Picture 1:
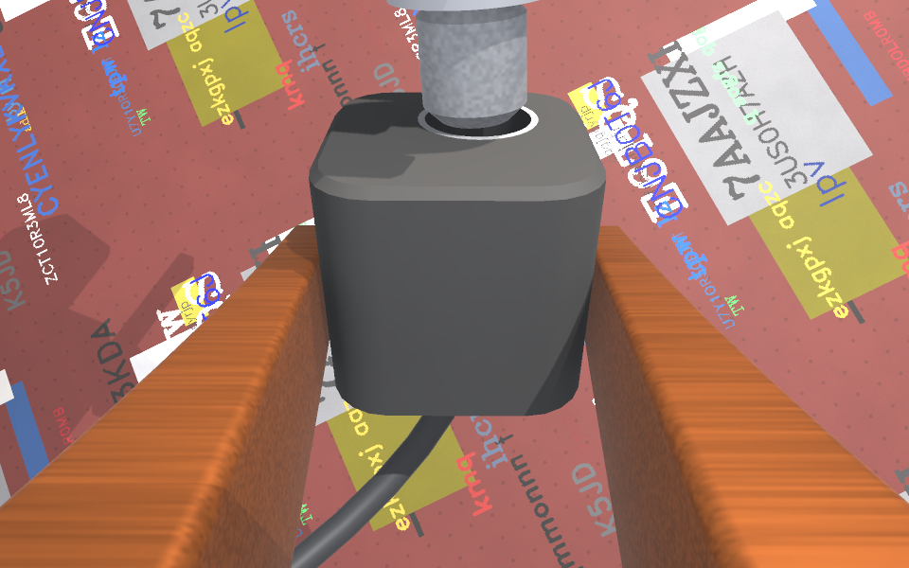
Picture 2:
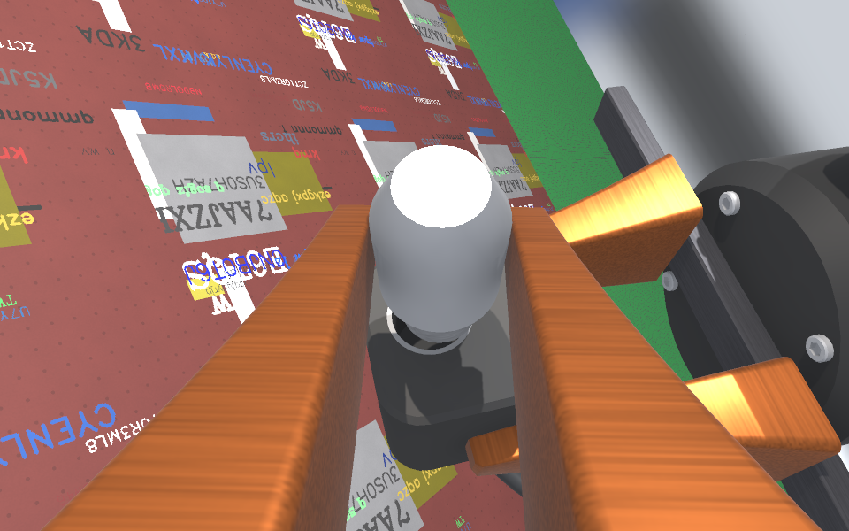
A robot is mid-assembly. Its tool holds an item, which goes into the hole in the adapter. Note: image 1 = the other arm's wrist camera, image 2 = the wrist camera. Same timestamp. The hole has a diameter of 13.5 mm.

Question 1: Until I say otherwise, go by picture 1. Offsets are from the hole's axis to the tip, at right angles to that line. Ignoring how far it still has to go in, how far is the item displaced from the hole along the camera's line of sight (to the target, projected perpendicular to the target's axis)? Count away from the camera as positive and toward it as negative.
-1.6 mm

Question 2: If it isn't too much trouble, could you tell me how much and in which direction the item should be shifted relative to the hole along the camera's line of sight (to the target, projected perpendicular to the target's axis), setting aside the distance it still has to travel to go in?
1.6 mm away from the camera

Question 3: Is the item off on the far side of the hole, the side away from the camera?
No

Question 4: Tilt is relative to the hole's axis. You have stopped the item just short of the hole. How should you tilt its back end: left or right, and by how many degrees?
Right, 3°

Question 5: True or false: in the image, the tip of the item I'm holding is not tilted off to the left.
True
